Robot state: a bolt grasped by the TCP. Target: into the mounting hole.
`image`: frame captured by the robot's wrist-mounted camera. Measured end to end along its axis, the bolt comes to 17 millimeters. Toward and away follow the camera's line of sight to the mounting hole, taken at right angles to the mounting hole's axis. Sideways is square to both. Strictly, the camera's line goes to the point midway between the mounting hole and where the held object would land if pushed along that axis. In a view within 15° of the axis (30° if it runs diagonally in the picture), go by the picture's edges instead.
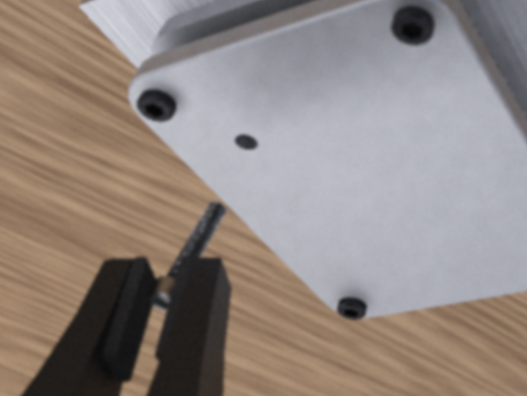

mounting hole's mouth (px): (246, 142)
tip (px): (218, 207)
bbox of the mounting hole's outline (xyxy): [234, 134, 258, 150]
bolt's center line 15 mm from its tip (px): (168, 292)
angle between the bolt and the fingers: 14°
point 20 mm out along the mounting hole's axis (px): (205, 248)
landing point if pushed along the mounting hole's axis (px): (240, 149)
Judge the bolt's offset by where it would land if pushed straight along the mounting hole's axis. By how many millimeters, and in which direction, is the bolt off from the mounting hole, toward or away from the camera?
2.3 mm away from the camera
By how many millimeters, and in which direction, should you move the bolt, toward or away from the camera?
2.3 mm toward the camera
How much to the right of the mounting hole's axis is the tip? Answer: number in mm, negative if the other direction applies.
-0.5
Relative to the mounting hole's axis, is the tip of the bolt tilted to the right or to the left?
right
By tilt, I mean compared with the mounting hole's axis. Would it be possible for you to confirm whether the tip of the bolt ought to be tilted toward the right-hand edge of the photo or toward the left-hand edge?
It ought to be tilted toward the left-hand edge.
